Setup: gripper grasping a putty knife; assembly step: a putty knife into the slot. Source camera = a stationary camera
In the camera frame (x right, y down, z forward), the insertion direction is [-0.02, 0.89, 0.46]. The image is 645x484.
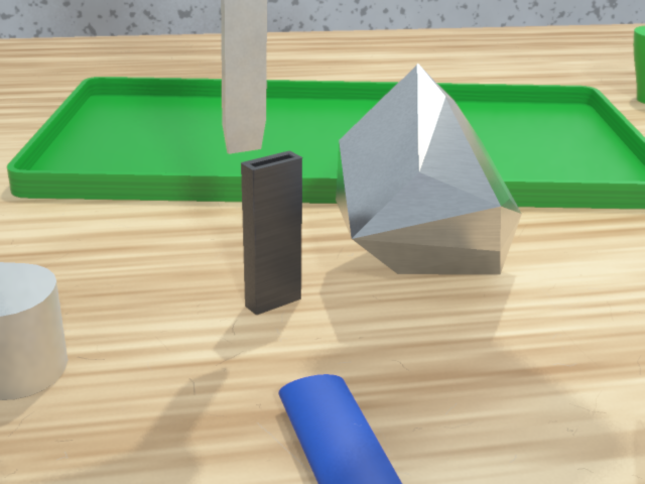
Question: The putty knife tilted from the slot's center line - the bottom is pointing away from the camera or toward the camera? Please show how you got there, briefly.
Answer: If it were straight, the putty knife would be seen about 69° from end-on
It's seen about 72° from end-on
Its top leans 72 - 69 = 3° away from the camera, so its bottom points toward the camera
=> toward
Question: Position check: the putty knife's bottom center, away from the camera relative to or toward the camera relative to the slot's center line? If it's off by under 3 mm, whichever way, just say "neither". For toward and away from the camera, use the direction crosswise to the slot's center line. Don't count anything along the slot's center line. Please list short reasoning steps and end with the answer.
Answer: Bottom at (244, 150), slot at (271, 160)
Gap along the axis ≈ 6.5 mm
Pushed straight in, it lands at (244, 173)
Its miss has a component of 13.1 px toward the camera
Scale that way ≈ 1.38 px/mm
Offset = 13.1 / 1.38 = 9.5 mm
=> toward
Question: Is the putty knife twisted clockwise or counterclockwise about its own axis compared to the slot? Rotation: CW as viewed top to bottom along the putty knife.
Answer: clockwise
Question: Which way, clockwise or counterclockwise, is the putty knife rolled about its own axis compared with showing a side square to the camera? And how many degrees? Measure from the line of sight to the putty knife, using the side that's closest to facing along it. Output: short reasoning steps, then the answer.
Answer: Across its bottom, its midline runs from (228, 153) to (260, 148)
Square to the camera, that would run from (226, 150) to (262, 151)
So it's rolled about 28° counterclockwise
=> 28° counterclockwise
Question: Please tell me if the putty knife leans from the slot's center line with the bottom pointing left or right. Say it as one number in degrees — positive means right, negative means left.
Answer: -1
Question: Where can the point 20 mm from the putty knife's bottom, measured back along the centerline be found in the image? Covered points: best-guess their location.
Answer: (244, 76)
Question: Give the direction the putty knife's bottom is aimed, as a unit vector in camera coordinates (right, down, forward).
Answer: [-0.04, 0.91, 0.40]
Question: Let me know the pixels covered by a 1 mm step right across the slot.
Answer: 3.6
